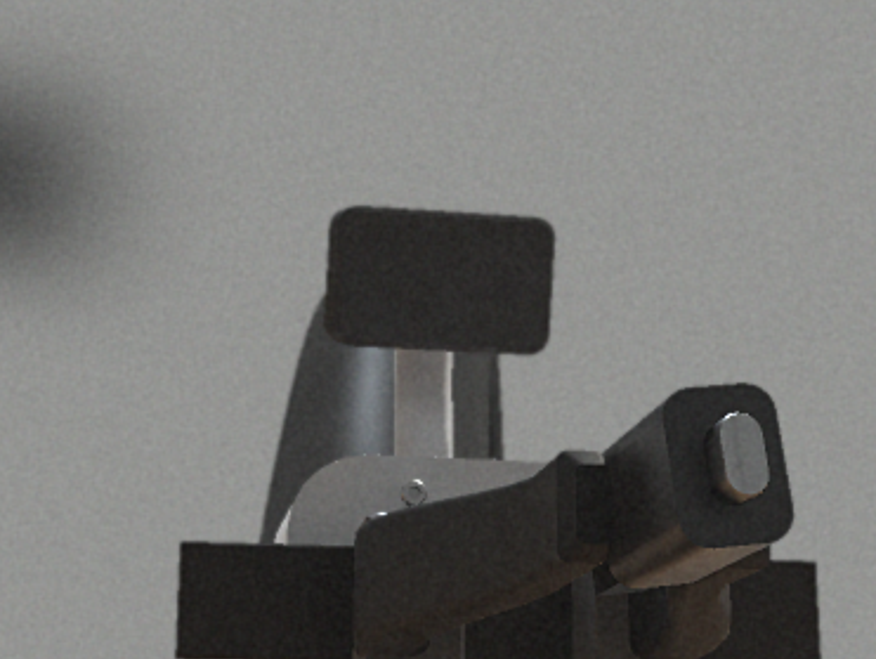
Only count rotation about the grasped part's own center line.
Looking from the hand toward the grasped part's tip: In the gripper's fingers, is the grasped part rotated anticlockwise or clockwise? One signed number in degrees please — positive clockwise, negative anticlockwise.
7
